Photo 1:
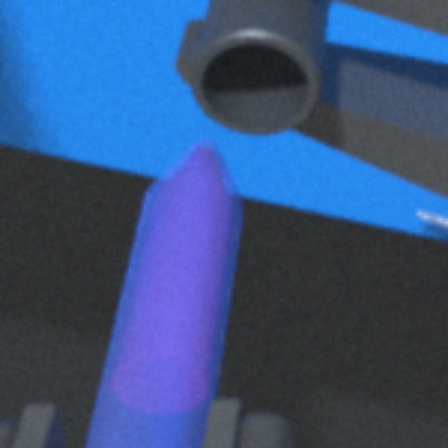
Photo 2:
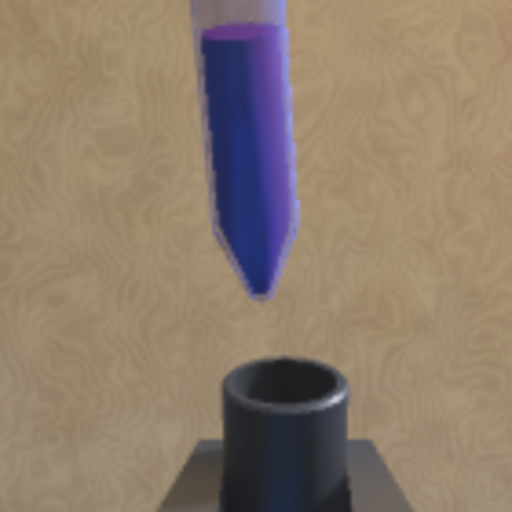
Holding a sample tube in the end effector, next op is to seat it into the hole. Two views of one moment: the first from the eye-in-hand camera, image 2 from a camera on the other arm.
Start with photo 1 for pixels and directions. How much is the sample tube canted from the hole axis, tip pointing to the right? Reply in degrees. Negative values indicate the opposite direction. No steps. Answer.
-1
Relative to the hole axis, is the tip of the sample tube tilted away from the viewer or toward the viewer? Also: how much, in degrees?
4° toward
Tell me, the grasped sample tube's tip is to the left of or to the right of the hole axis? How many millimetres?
3.7 mm left
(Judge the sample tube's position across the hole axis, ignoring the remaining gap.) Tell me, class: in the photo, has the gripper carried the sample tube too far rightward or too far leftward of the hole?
It has carried it too far leftward.
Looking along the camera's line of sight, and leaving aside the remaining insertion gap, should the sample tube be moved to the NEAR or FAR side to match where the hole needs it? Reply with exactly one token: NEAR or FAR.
NEAR
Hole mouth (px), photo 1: (255, 87)
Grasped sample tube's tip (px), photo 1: (205, 147)
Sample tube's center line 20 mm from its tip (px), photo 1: (175, 306)
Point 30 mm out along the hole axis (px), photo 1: (217, 298)
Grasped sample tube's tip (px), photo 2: (261, 298)
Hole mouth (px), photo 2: (285, 381)
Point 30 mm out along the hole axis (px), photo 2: (285, 101)
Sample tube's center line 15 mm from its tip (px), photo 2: (250, 162)
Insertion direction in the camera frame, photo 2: [0.00, 0.90, 0.44]
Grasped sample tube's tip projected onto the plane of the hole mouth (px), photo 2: (261, 367)
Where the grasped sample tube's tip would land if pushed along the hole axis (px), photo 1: (216, 98)
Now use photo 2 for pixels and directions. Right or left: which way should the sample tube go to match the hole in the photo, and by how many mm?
Right, 2.5 mm
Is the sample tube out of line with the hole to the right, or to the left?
left
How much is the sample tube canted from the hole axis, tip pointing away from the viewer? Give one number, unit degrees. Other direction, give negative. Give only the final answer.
1
